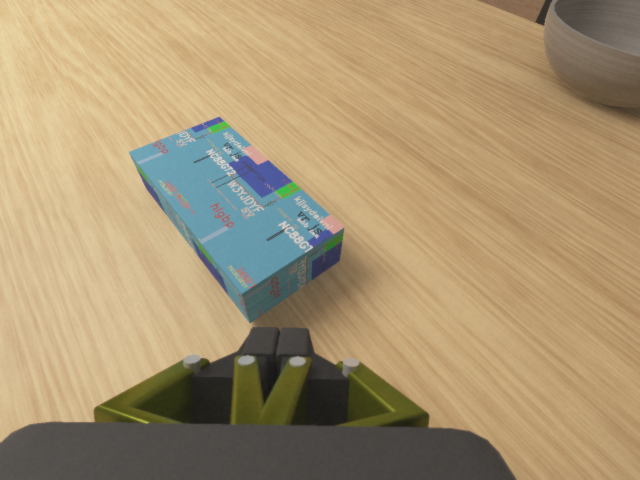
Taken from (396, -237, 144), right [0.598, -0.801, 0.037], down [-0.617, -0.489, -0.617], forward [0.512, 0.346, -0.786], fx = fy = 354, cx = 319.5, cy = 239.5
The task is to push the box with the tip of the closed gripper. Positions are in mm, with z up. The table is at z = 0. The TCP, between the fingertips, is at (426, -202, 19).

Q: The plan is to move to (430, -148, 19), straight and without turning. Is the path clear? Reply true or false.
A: false

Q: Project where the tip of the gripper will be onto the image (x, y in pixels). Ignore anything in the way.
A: (185, 272)

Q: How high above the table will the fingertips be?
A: 19 mm
